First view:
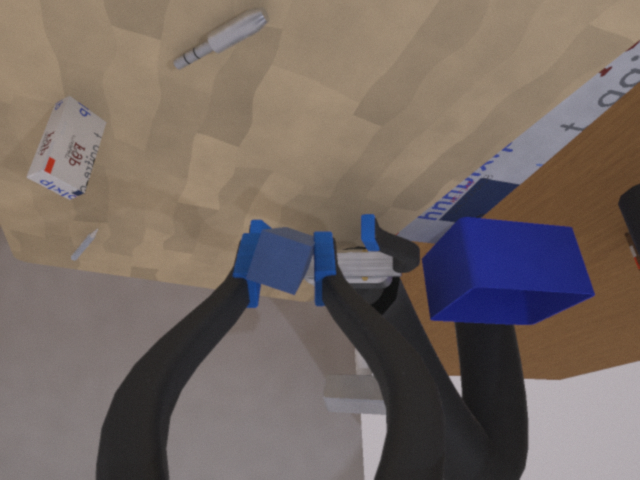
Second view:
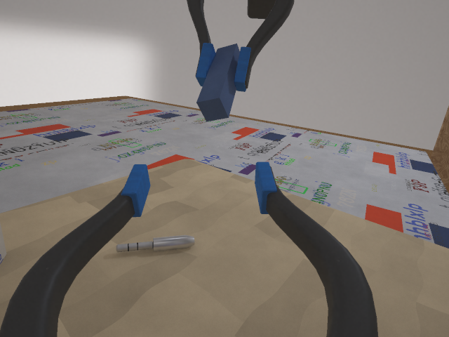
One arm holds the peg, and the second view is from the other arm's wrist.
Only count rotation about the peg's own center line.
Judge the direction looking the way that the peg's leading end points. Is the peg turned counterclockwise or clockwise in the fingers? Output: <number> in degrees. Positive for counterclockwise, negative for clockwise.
-20

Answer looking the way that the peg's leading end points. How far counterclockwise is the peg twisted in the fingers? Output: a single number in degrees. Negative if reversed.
-20

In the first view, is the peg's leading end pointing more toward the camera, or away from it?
Away

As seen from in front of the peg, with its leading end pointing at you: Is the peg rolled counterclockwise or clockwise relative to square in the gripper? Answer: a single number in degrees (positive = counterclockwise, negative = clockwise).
20

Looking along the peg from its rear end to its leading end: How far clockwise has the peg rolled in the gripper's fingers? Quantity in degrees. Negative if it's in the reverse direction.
20
